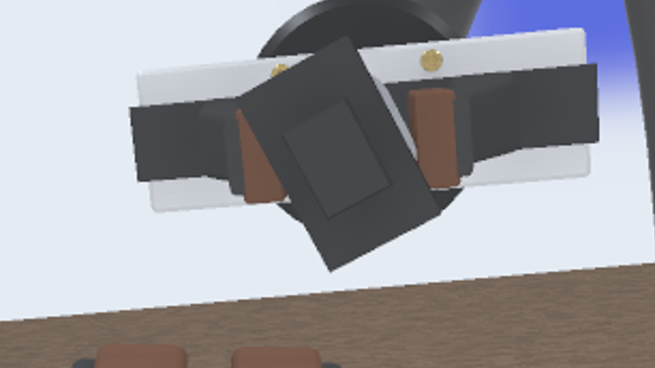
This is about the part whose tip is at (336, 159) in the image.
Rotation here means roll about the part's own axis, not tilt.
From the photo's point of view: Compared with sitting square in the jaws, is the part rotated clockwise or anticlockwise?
Anticlockwise
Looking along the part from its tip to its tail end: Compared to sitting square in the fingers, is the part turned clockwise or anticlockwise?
Anticlockwise
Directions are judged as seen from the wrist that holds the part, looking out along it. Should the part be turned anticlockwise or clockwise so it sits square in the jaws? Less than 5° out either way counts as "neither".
Anticlockwise
